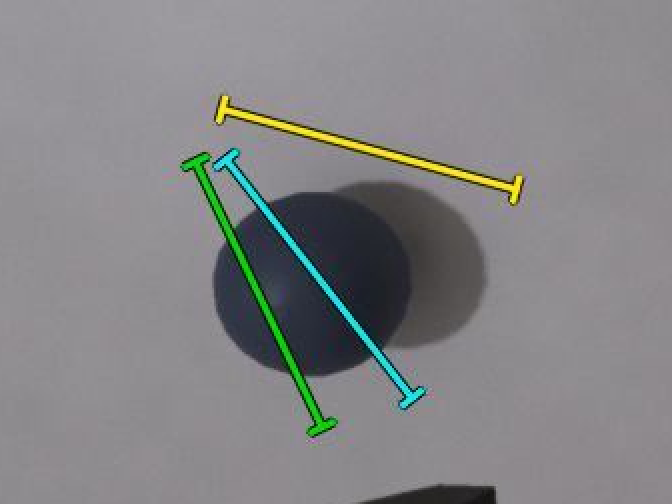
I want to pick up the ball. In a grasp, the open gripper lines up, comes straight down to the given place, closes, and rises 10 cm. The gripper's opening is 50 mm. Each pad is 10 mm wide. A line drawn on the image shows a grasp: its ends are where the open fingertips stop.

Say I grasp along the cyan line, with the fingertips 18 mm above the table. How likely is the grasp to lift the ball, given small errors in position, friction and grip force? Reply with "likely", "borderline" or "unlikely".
likely
